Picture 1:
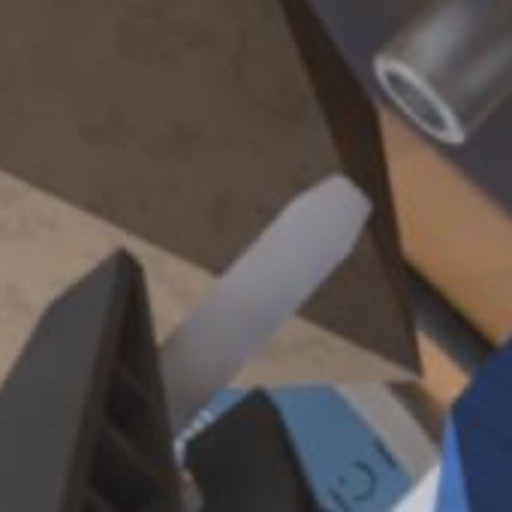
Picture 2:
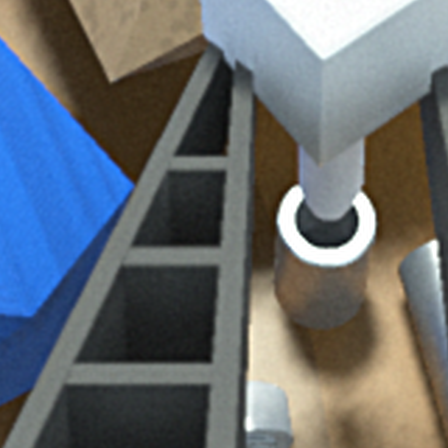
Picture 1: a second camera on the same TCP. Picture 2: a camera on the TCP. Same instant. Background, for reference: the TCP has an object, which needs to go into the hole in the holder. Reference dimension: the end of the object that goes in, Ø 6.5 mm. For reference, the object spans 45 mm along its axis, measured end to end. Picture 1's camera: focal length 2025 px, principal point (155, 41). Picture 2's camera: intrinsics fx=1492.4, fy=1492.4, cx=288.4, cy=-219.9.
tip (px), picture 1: (353, 191)
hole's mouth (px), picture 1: (415, 101)
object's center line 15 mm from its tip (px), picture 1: (236, 317)
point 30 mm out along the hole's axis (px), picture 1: (177, 337)
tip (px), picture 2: (329, 202)
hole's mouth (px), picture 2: (327, 219)
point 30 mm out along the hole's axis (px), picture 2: (344, 65)
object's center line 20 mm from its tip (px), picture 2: (333, 98)
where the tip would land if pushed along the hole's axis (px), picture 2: (323, 250)
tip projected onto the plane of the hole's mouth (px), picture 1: (436, 109)
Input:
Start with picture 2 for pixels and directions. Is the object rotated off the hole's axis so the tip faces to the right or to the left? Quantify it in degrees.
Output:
2° right
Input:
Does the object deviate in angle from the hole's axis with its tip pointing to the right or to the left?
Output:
right
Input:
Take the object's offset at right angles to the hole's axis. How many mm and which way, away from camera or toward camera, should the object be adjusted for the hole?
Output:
4 mm away from the camera.
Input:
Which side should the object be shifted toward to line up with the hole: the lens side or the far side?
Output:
the far side
